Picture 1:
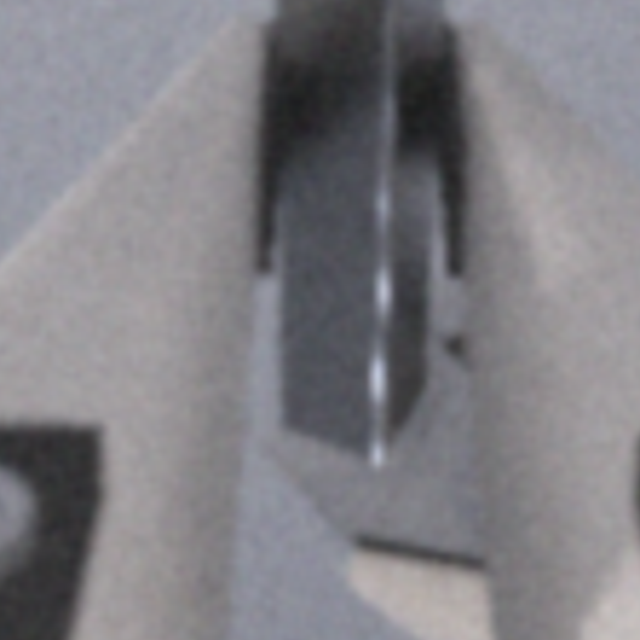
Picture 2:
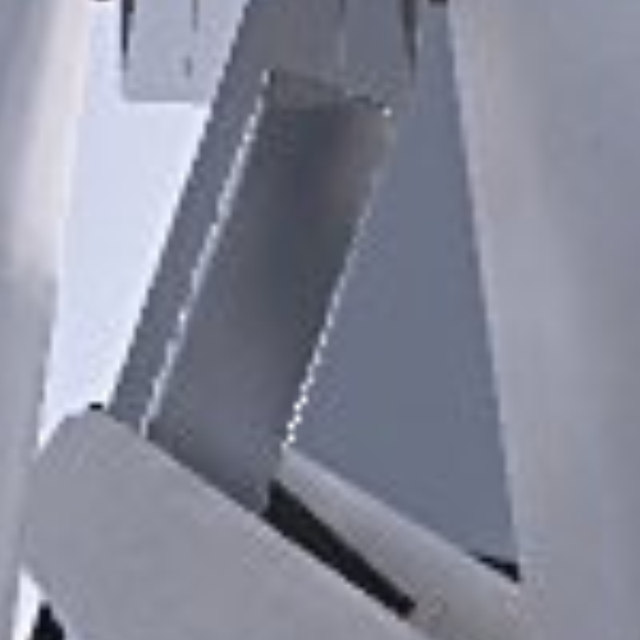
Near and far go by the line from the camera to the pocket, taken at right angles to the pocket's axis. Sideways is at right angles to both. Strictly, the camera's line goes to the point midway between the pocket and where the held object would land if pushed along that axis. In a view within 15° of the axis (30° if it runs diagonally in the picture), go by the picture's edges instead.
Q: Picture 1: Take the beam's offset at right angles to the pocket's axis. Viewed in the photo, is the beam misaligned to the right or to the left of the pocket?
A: Left

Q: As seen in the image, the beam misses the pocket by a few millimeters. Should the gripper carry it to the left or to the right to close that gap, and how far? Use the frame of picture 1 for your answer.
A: To the right, 4.3 mm

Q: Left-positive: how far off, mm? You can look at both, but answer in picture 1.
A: 4.3 mm

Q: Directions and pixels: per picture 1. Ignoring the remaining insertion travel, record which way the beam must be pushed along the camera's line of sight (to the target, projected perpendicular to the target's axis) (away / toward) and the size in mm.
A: Away, 2.3 mm

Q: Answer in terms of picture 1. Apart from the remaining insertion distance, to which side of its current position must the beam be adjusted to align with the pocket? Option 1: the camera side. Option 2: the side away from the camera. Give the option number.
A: 2

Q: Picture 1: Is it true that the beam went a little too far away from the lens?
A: No

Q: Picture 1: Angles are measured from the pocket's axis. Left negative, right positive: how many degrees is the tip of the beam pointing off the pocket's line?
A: -26°

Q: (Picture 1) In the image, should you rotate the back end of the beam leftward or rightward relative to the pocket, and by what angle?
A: Leftward, 26°

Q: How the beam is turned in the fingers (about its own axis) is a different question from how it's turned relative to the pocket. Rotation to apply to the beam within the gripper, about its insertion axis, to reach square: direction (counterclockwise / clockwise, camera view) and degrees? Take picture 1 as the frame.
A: counterclockwise, 25°

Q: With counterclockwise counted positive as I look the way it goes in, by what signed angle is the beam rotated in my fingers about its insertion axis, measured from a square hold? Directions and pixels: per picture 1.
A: -25°

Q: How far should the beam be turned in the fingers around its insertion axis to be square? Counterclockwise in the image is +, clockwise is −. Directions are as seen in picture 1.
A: 25°
